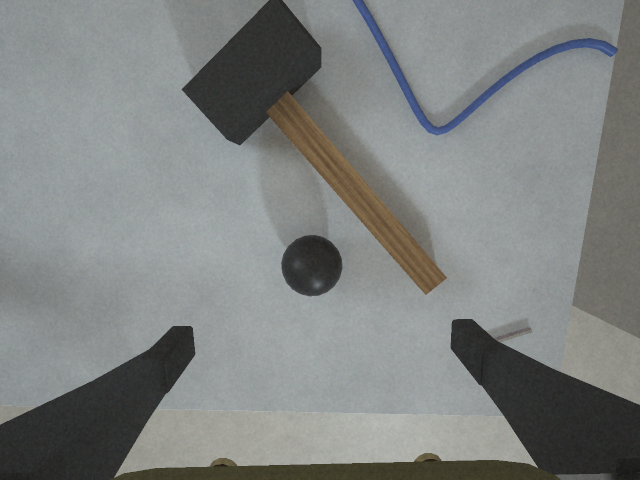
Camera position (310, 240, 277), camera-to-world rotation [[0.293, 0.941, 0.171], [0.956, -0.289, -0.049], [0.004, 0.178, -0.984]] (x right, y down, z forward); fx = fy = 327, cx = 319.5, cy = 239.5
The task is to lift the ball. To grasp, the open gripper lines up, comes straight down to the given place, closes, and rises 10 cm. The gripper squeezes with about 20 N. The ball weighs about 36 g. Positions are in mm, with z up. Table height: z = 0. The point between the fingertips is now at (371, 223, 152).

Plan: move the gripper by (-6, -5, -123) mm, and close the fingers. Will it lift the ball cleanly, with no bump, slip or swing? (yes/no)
yes
